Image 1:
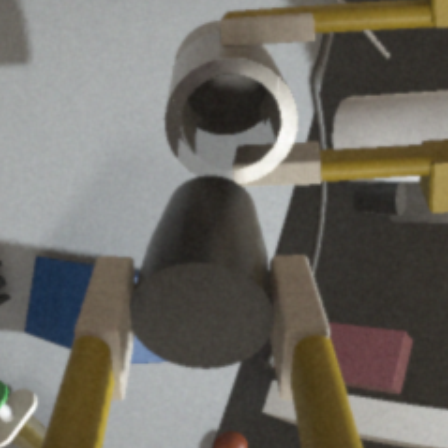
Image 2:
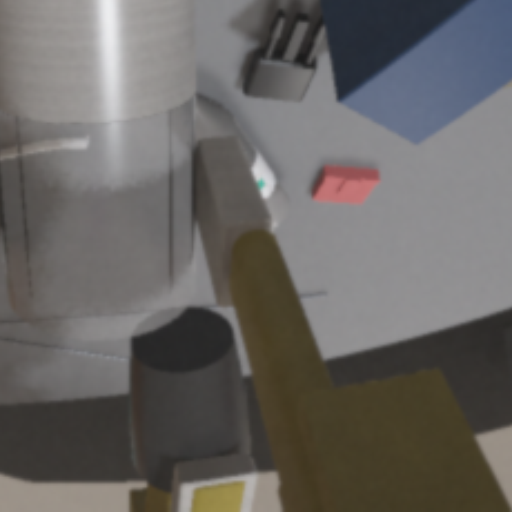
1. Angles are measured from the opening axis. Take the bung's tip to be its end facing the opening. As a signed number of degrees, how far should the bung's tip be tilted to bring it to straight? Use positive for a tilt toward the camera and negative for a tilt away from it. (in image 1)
-5°

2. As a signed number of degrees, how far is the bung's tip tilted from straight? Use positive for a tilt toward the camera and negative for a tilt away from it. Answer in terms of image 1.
+5°

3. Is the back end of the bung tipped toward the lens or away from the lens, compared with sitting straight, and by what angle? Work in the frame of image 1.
Away from the lens, 5°

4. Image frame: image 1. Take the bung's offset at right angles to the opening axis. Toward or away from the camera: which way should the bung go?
Toward the camera

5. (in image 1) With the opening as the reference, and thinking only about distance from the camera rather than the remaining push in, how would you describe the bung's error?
Further from the camera than the target

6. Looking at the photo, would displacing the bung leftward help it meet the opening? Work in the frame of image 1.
No

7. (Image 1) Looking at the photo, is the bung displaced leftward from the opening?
Yes

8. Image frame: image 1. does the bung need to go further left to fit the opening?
no

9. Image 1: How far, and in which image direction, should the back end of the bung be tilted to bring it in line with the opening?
4° to the right

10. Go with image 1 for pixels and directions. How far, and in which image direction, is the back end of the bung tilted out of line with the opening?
4° to the left
